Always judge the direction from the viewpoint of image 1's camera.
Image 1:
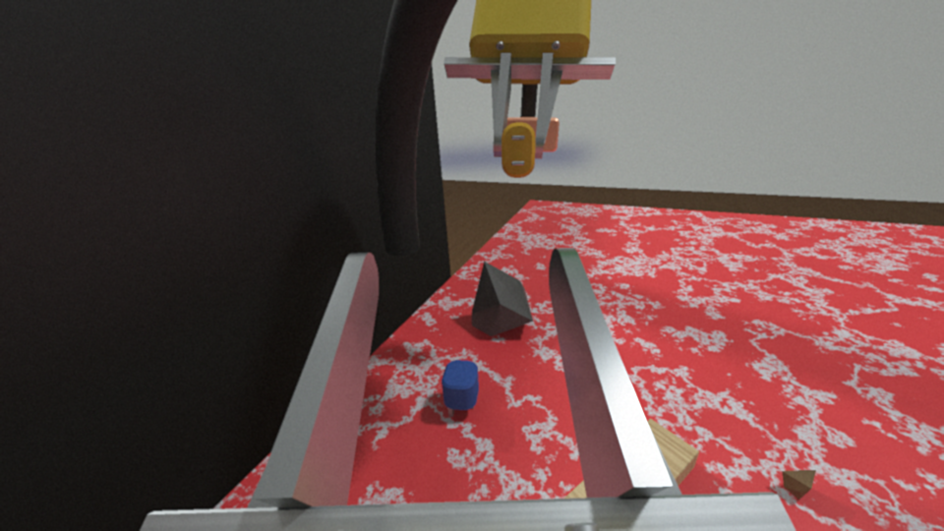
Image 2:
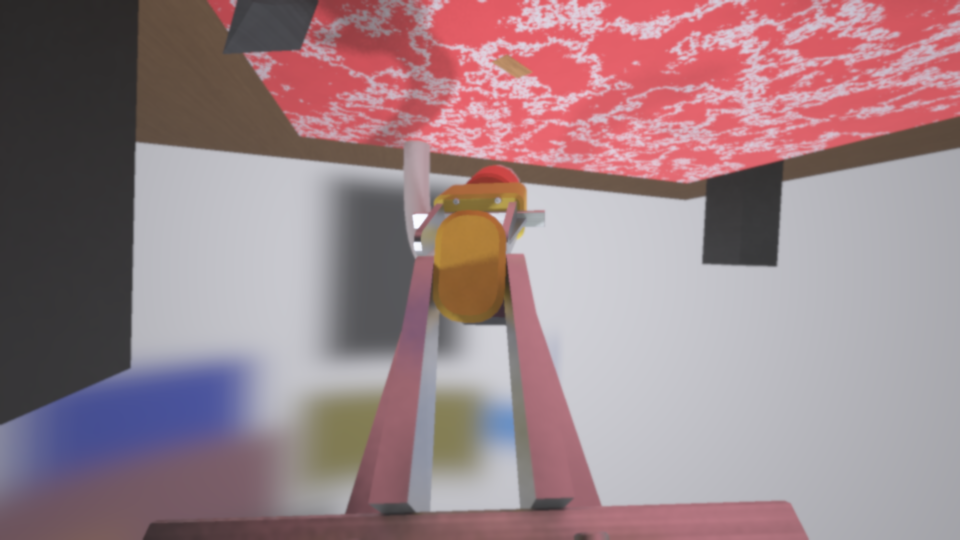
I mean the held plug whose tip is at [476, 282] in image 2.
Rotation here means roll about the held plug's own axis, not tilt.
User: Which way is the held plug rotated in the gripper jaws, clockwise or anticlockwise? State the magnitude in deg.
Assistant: Anticlockwise, 4°
